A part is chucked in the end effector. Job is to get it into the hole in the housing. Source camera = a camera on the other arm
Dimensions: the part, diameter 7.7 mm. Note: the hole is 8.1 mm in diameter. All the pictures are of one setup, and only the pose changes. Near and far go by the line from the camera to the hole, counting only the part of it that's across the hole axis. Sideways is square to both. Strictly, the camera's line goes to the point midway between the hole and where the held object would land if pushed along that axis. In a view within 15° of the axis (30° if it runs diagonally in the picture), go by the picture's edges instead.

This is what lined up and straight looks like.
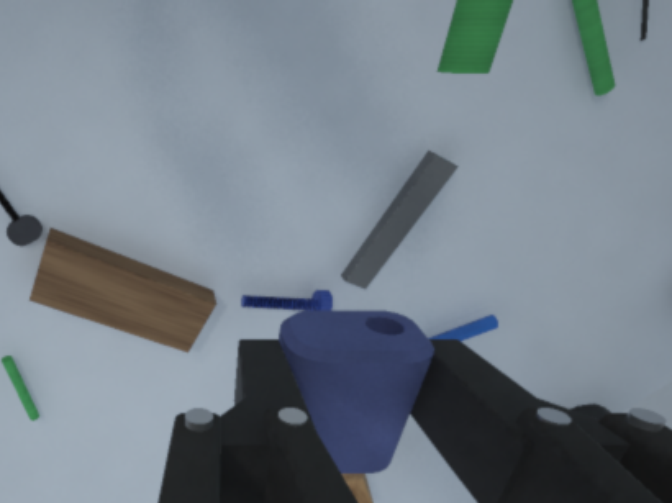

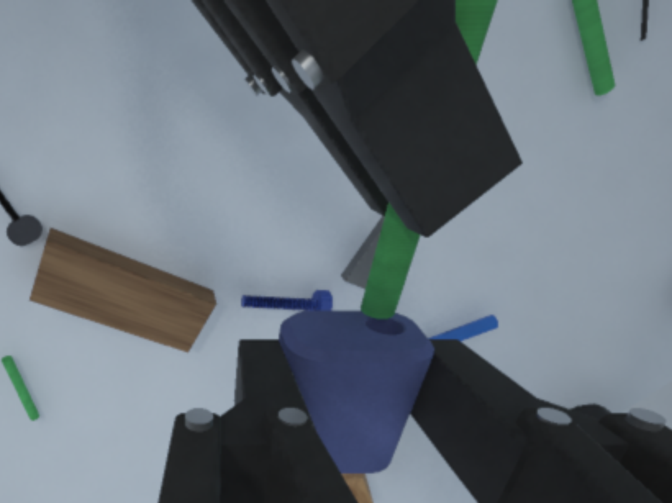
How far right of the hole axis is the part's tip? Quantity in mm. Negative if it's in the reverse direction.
-2.5

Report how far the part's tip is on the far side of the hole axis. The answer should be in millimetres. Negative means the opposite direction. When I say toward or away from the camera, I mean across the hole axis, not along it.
5.8

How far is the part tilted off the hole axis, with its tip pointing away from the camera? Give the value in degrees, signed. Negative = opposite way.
2

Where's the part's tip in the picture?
(377, 310)

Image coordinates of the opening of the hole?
(385, 324)

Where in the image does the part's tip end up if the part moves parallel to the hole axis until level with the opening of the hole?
(377, 311)

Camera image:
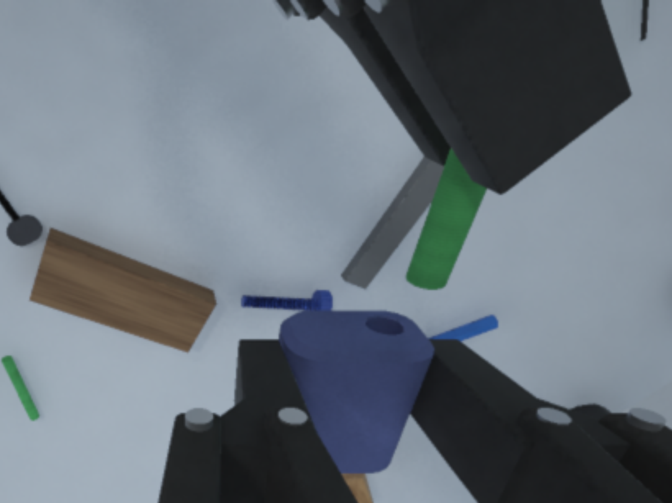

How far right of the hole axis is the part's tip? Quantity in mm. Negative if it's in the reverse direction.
4.8

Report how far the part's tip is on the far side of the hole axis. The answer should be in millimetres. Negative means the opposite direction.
-1.5

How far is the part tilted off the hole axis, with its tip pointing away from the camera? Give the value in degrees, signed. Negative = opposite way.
6

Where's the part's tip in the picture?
(425, 279)

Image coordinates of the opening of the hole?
(385, 324)

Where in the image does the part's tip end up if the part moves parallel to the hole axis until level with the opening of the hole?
(407, 333)

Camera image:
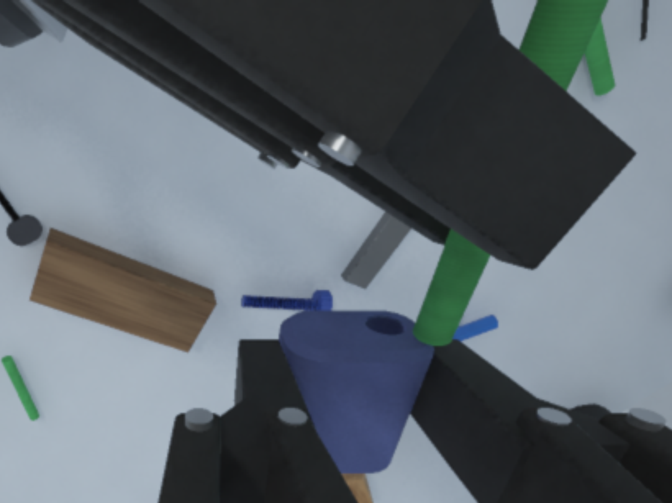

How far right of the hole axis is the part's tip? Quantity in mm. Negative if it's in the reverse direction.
9.4

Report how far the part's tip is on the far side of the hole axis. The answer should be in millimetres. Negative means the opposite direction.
-2.4

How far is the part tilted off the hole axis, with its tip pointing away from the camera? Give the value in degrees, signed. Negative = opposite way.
9

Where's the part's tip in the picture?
(432, 334)

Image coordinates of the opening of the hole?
(385, 324)

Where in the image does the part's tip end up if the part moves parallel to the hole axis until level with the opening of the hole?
(429, 340)

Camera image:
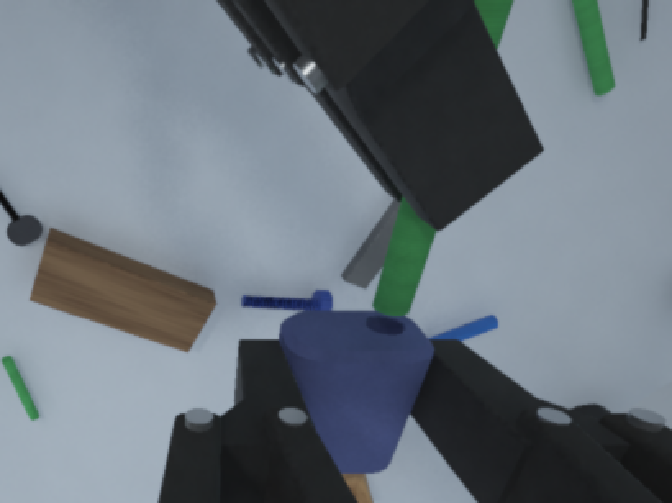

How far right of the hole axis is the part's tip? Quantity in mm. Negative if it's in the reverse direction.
0.1

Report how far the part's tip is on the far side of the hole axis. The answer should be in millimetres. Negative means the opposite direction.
-0.1

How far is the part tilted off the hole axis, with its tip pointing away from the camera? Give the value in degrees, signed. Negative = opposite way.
0

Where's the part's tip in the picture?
(390, 307)

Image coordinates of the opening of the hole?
(385, 324)

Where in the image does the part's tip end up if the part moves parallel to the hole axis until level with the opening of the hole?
(385, 325)

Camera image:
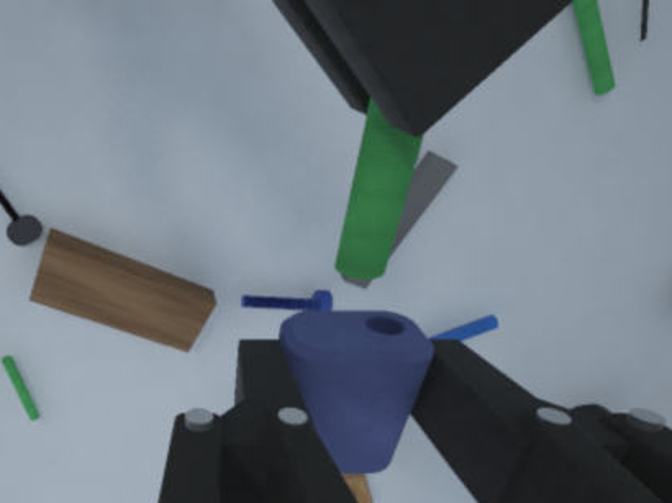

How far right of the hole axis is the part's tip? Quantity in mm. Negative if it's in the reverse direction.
-7.0

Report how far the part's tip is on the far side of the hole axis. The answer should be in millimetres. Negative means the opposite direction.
-26.2

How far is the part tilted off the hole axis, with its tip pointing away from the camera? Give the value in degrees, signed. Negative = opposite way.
0

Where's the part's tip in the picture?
(359, 269)

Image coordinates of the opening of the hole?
(385, 324)

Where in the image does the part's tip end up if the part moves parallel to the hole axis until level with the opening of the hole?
(331, 379)

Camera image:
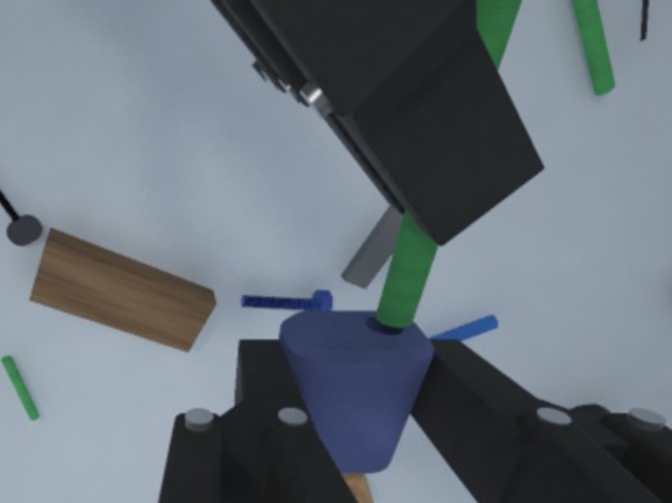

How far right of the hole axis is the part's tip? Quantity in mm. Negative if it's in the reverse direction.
1.3

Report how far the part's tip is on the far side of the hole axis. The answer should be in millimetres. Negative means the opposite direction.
-0.1

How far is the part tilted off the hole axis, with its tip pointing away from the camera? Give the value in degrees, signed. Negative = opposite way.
0

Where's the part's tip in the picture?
(393, 318)

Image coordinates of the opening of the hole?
(385, 324)

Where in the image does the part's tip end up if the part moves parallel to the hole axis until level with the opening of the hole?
(391, 326)

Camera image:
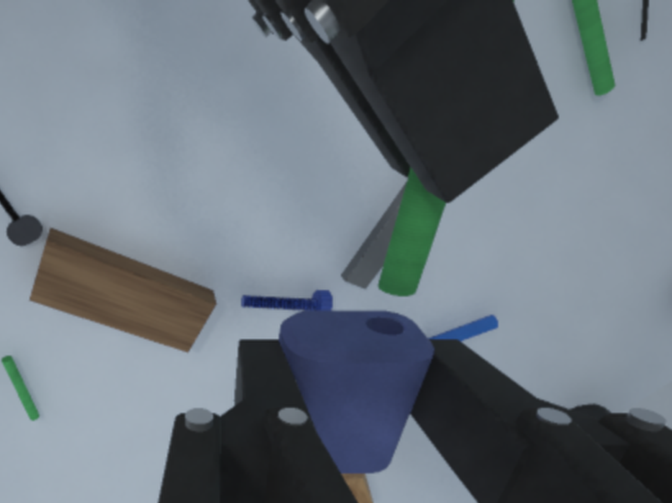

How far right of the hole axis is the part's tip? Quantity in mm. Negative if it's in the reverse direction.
0.1

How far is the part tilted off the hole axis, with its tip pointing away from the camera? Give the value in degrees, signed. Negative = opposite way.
0

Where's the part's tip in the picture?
(396, 288)

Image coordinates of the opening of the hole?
(385, 324)

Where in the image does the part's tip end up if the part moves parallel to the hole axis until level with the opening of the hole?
(385, 324)
